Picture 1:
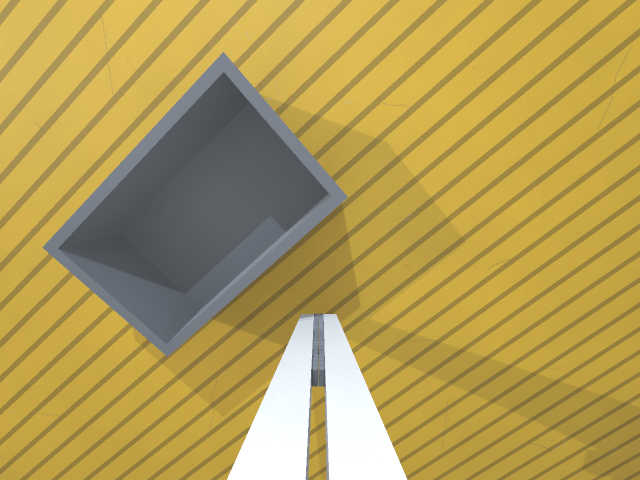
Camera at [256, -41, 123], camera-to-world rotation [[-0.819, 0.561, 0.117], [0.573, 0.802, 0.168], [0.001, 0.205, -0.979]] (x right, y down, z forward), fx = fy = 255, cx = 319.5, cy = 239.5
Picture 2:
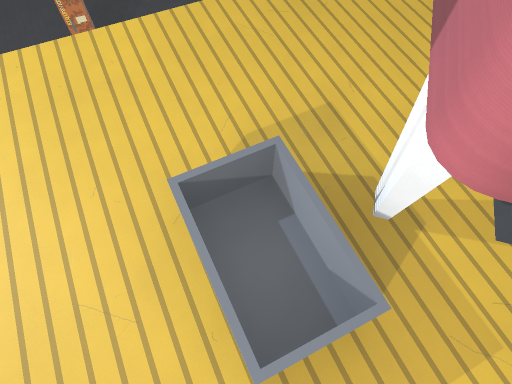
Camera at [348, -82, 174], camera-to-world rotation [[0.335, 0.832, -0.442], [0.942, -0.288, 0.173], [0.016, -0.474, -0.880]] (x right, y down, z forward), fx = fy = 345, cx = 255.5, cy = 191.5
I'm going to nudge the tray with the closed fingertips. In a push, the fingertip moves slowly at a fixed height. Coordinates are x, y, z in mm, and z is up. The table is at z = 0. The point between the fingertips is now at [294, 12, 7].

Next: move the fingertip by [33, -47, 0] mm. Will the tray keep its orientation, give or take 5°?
No
